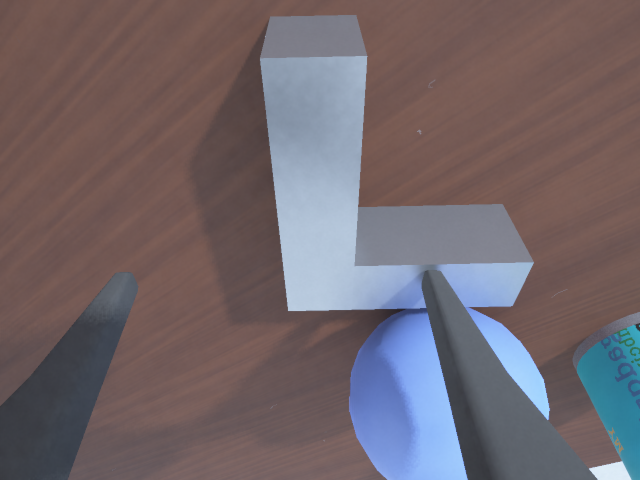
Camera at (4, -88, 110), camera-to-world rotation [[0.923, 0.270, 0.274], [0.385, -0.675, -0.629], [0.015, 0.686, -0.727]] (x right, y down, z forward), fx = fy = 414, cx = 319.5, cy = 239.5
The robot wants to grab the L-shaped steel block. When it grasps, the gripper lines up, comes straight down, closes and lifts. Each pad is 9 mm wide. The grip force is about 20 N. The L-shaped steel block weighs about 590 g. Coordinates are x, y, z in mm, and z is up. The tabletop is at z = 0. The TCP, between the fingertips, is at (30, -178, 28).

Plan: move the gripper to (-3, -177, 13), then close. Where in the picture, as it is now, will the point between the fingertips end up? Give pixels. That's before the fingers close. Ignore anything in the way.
(179, 211)

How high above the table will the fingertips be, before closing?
13 mm

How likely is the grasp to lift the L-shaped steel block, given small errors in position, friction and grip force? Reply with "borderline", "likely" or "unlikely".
unlikely

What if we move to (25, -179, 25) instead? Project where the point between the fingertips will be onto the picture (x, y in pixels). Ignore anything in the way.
(263, 269)

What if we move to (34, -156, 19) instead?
(320, 210)

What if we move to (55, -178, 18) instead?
(352, 275)

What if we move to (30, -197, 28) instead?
(262, 313)
